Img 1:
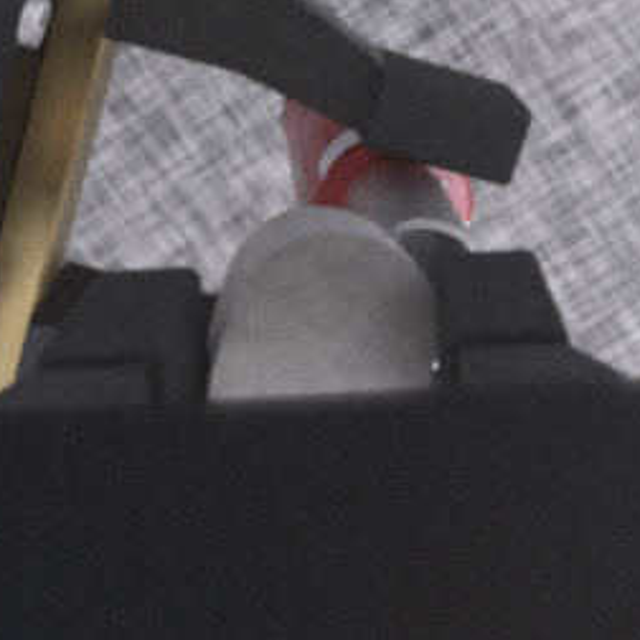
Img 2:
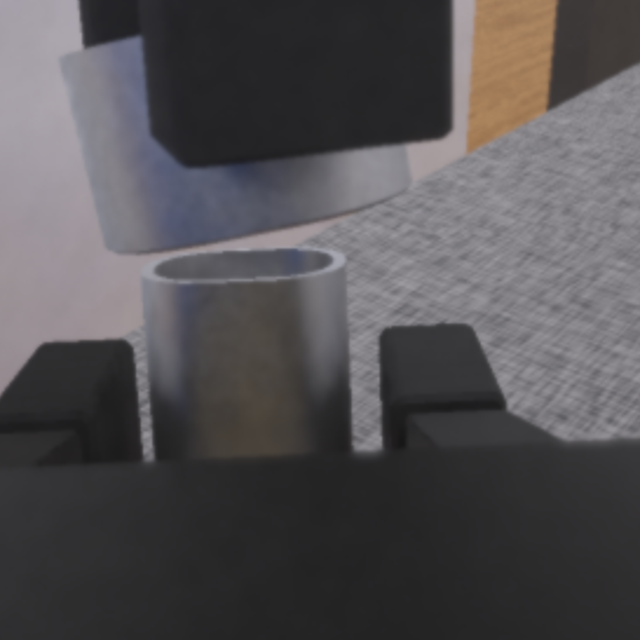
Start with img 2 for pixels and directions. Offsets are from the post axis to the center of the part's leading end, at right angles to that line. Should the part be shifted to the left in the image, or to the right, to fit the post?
It should be shifted to the left.
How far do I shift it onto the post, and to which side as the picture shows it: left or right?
1.6 mm to the left
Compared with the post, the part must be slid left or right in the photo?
Left
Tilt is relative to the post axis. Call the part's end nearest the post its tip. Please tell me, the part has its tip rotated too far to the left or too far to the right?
Too far to the right.
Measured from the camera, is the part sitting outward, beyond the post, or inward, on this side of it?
Inward
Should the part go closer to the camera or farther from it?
Farther
